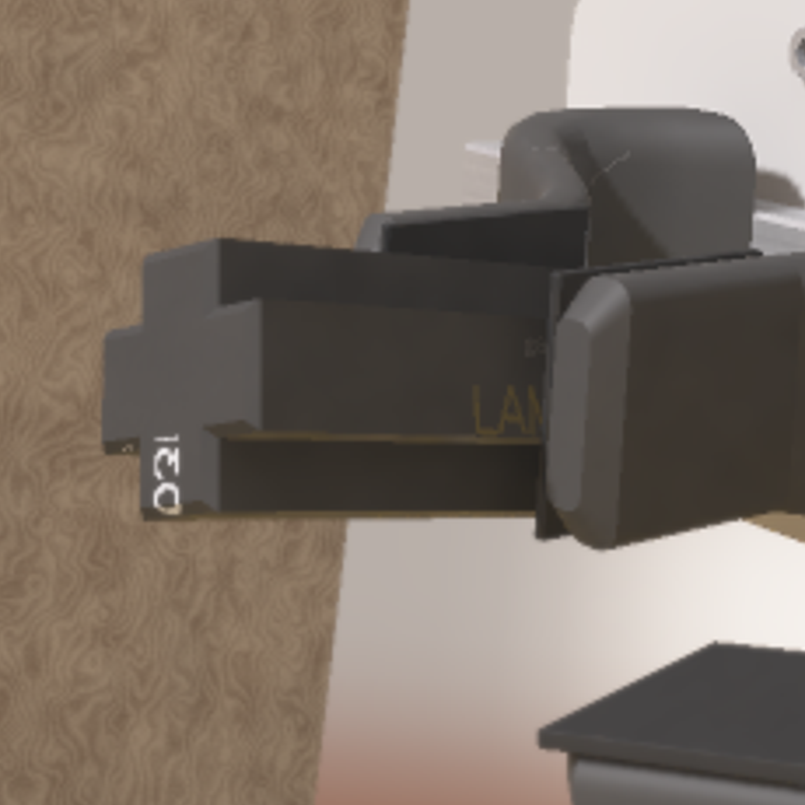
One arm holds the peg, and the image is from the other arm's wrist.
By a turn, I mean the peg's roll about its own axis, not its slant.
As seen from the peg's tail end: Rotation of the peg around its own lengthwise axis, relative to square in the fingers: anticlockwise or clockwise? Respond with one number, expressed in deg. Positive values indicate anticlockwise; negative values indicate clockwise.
-19

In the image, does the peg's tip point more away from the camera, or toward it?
toward
